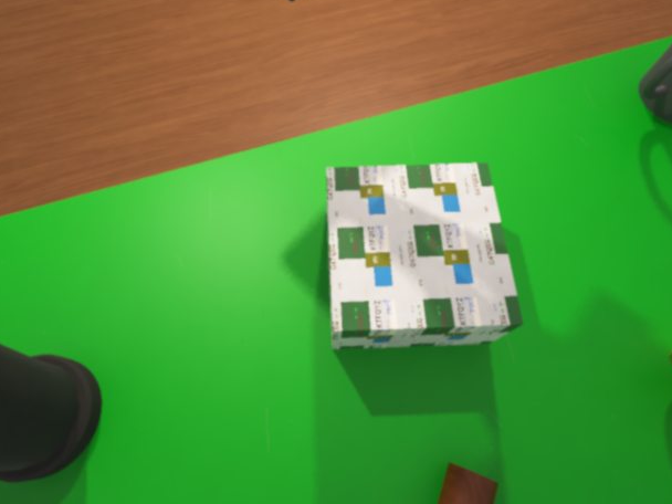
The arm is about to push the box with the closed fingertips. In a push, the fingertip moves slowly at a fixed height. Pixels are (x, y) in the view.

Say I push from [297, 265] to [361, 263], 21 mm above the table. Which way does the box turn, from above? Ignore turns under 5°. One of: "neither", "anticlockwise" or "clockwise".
neither
